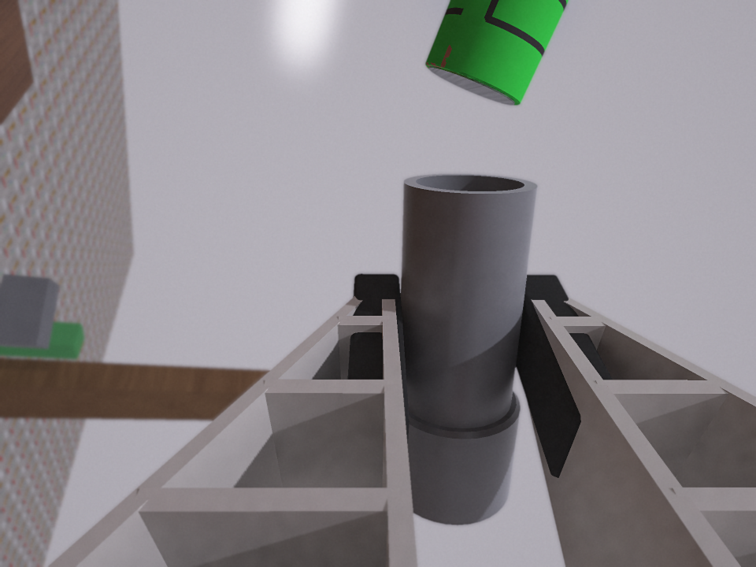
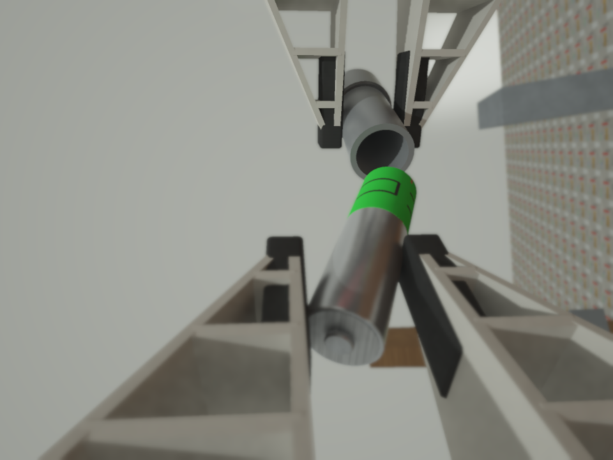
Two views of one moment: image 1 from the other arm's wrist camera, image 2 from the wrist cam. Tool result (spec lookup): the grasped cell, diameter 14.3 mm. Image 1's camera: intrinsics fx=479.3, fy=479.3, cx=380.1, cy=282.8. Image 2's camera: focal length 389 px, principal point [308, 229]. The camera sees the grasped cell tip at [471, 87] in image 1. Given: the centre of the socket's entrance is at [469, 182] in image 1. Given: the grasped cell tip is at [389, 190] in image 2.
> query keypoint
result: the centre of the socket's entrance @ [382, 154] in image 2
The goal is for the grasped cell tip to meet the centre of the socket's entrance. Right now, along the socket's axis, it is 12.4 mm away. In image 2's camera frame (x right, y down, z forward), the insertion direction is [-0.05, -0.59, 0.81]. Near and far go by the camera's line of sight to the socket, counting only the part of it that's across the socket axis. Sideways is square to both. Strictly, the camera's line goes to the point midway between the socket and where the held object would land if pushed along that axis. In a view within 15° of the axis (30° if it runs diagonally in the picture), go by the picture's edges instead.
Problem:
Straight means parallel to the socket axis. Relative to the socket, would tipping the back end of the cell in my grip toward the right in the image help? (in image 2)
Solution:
Yes

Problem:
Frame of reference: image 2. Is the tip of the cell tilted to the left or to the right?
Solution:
The tip is tilted to the right.

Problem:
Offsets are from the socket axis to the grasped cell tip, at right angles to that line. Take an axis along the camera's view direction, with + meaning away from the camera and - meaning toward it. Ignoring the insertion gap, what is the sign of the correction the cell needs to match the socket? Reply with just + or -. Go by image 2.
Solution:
-

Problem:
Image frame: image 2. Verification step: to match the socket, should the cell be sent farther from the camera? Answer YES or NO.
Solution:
NO
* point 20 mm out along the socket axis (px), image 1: [480, 19]
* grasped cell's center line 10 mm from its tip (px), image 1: [503, 11]
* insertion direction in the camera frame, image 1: [-0.01, 0.94, 0.35]
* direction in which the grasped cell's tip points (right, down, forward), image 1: [-0.37, 0.87, 0.31]
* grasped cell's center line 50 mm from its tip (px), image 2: [340, 339]
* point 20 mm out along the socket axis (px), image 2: [399, 191]
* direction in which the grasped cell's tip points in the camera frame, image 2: [0.32, -0.57, 0.76]
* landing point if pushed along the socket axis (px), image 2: [379, 168]
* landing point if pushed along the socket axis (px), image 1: [464, 177]
